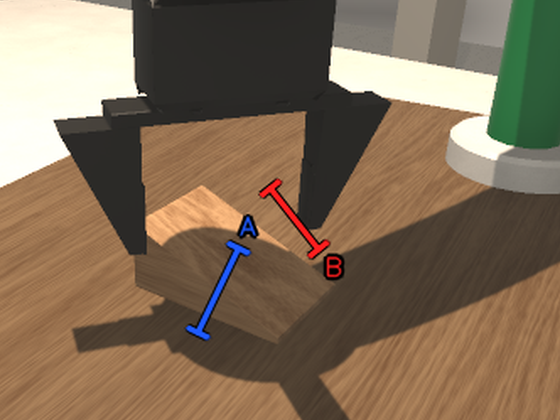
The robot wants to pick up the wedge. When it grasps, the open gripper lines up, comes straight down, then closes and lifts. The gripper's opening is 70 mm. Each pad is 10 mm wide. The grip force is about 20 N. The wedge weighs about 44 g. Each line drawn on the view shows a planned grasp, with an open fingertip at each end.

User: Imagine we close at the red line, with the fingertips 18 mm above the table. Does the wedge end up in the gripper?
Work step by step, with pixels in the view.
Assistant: Open fingertips: (270, 188) and (318, 249)
Way in: clear.
Between the pads: nothing. They close 9 mm short of it.
Answer: No.
